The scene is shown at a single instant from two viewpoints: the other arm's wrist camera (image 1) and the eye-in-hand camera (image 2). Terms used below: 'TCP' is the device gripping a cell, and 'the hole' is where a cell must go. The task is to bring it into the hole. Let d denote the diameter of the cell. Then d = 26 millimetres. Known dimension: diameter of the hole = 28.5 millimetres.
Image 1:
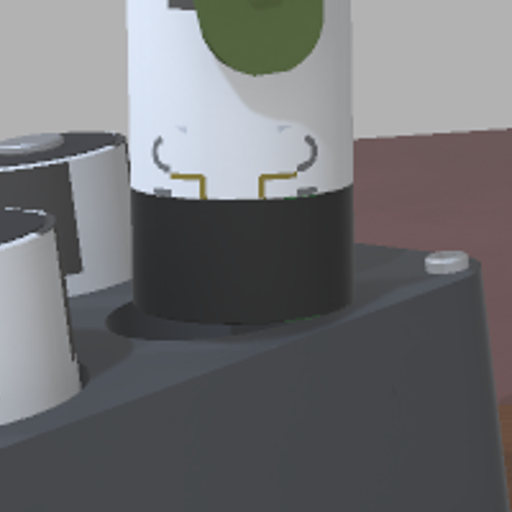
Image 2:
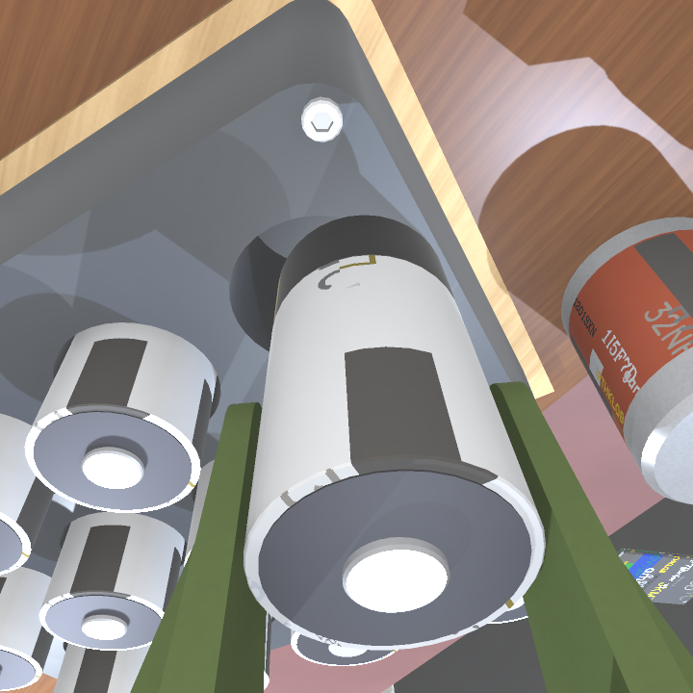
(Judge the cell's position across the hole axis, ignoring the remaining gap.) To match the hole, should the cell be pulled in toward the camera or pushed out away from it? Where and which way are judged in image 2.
Pushed out
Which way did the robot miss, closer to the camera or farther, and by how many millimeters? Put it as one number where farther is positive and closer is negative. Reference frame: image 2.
-1.2 mm
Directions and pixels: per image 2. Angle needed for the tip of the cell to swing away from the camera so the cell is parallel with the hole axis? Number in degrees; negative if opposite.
-7
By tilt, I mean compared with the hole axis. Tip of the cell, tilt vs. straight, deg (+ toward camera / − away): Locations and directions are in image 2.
-7°
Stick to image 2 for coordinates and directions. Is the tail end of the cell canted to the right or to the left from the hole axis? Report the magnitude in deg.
0°
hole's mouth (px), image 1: x=222, y=305
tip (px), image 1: x=244, y=301
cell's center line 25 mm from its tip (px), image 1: x=240, y=88
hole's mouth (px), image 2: x=319, y=296
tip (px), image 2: x=361, y=293
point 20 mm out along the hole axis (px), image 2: x=321, y=382
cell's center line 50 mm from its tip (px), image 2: x=395, y=569
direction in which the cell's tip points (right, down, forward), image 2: [-0.04, -0.55, 0.84]
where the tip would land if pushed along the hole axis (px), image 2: x=361, y=287
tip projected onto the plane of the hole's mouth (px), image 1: x=245, y=315
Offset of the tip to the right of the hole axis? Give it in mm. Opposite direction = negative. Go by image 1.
+2.6
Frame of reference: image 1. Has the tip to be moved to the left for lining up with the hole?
yes
